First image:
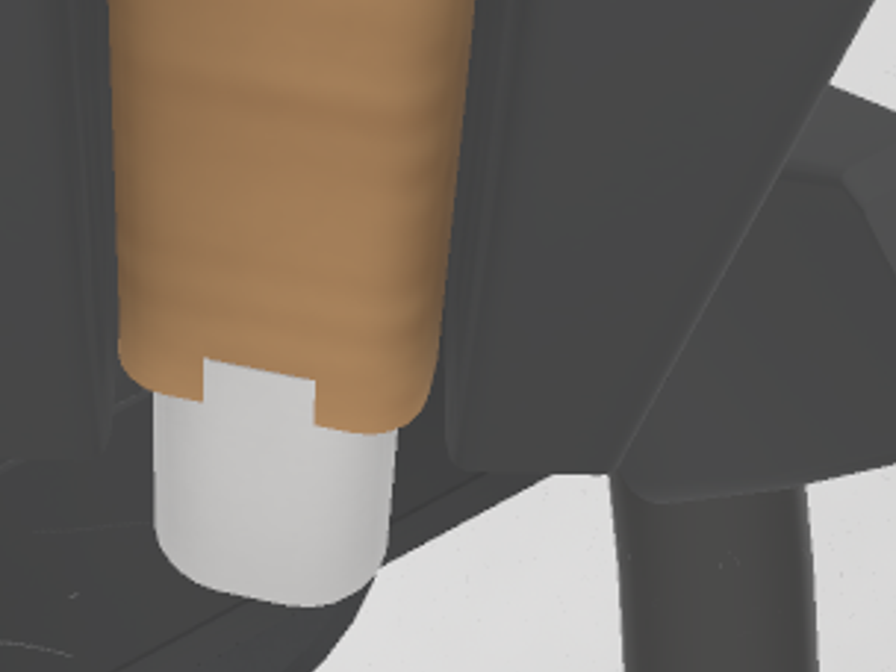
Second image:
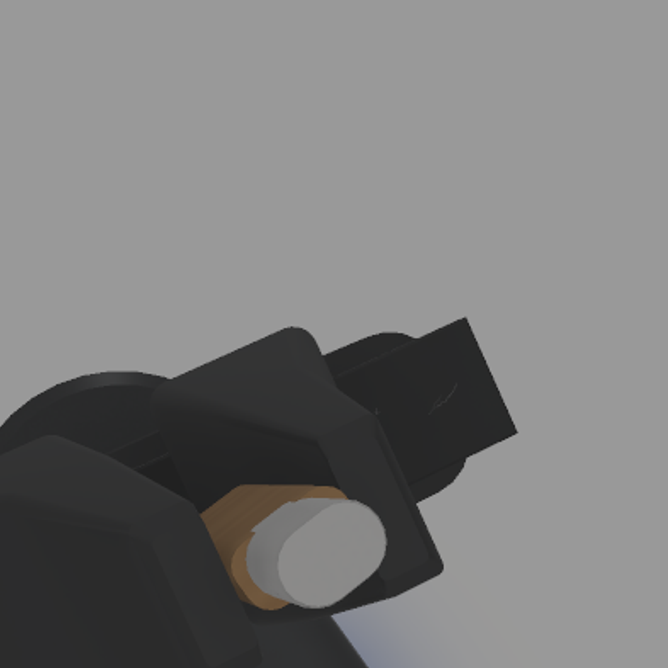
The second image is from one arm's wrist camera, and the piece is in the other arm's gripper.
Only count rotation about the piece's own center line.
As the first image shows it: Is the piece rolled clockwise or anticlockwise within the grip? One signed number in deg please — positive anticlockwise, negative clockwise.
-12.0

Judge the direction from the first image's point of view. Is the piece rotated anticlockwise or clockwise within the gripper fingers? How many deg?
clockwise, 12.0°

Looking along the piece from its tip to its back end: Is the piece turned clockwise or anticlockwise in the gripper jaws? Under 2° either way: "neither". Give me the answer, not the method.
anticlockwise

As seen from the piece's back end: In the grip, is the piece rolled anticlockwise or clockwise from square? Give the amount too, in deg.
clockwise, 12.0°
